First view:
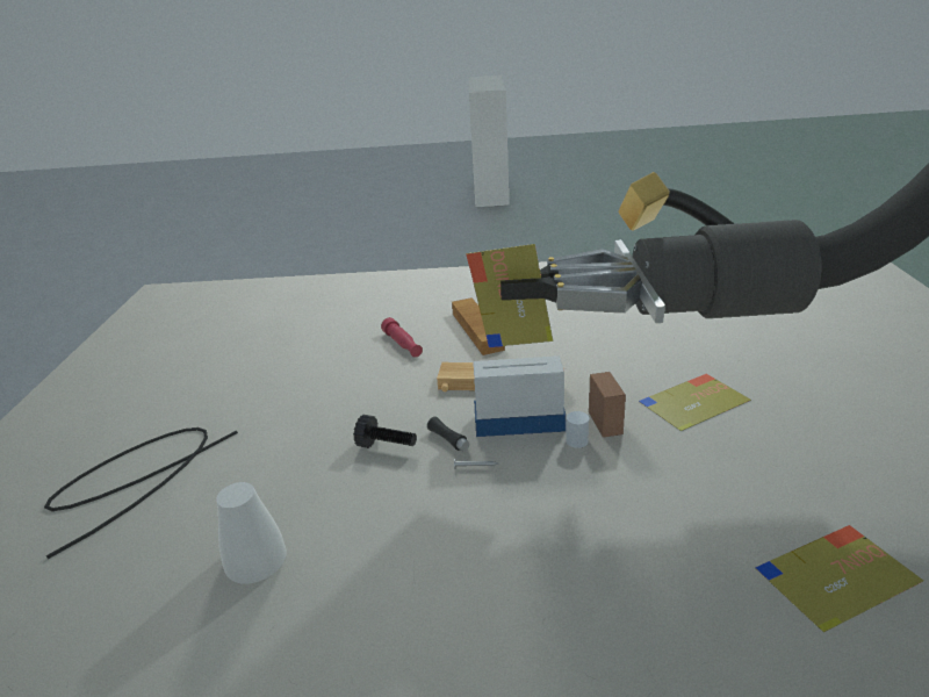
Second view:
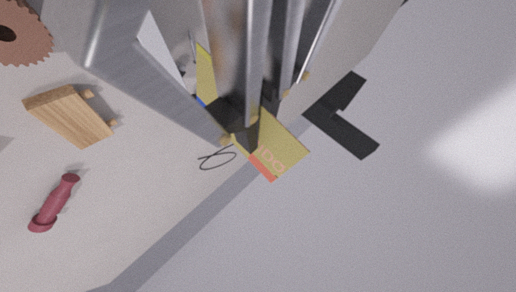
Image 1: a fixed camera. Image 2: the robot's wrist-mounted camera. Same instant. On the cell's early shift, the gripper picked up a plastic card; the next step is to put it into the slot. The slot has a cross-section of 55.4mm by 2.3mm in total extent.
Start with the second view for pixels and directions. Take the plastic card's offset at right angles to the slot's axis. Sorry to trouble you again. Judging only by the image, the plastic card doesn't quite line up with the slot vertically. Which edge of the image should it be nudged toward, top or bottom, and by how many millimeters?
Bottom, 15.7 mm

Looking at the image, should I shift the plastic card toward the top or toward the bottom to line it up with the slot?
Shift it toward the bottom of the image.

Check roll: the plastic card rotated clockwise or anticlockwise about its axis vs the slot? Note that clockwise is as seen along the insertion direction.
clockwise

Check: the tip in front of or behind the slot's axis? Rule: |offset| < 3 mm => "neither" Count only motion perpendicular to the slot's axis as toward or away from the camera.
neither

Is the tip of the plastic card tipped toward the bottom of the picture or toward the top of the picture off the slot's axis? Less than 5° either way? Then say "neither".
neither

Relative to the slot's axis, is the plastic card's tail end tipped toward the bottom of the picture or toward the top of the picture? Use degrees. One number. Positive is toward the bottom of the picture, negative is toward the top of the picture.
3

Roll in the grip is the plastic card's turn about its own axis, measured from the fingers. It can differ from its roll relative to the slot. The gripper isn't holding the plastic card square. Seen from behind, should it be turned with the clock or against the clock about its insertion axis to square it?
It should be turned against the clock.

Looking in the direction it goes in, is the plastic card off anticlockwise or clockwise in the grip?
clockwise

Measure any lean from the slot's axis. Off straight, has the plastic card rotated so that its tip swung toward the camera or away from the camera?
Toward the camera
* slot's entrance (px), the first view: [514, 365]
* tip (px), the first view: [520, 344]
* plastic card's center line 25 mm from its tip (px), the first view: [515, 318]
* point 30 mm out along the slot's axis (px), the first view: [513, 335]
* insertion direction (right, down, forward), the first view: [0.07, 0.87, 0.49]
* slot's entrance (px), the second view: [156, 72]
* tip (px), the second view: [196, 79]
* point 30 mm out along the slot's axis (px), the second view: [180, 95]
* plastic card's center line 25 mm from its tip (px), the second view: [220, 103]
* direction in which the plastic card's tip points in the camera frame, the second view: [-0.69, -0.71, 0.15]
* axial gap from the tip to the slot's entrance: 29.6 mm
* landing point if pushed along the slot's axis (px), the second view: [172, 57]
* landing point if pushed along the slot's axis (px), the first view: [521, 374]

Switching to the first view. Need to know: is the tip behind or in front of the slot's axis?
in front

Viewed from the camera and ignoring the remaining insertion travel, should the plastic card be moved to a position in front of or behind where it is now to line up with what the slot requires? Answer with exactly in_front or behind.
behind
